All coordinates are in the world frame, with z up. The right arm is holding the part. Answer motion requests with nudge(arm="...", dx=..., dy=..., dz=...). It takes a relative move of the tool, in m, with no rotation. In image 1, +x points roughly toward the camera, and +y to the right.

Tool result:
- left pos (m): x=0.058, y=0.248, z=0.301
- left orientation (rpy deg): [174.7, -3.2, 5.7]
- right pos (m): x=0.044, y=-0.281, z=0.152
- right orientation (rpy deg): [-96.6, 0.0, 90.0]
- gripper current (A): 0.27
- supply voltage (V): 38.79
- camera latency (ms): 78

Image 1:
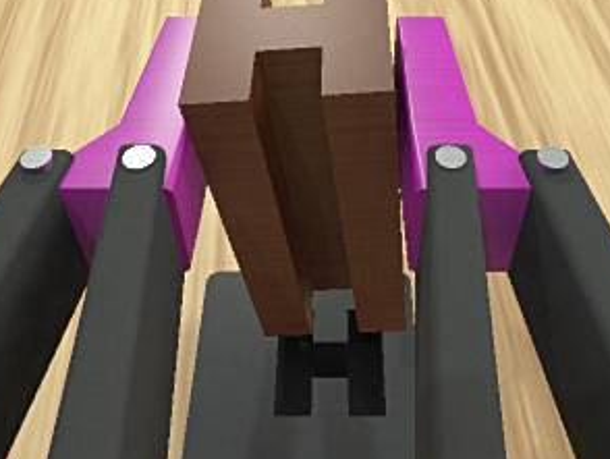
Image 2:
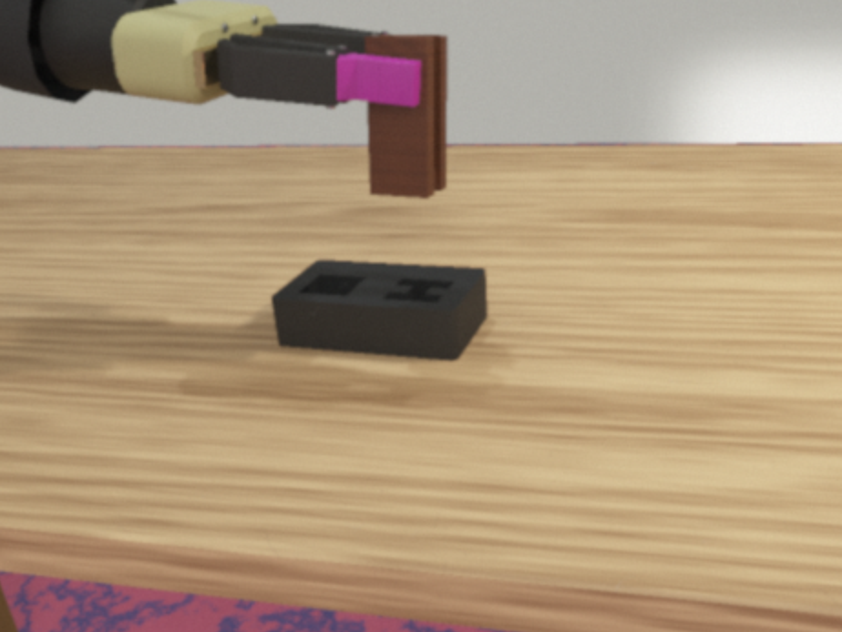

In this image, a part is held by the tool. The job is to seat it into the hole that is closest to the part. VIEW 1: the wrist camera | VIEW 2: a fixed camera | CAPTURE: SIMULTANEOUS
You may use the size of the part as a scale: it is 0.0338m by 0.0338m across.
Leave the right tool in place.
nudge(arm="right", dx=0.000, dy=0.000, dz=0.000)
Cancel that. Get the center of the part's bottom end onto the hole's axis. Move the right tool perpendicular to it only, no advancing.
nudge(arm="right", dx=-0.001, dy=-0.002, dz=0.000)
